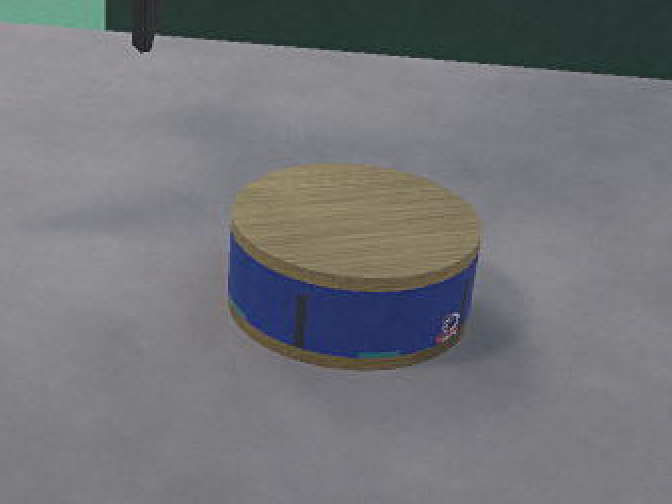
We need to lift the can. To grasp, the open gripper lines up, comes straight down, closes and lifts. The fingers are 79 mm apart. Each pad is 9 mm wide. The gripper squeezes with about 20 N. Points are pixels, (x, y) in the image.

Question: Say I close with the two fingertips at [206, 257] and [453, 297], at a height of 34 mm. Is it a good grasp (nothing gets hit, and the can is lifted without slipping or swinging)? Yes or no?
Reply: No
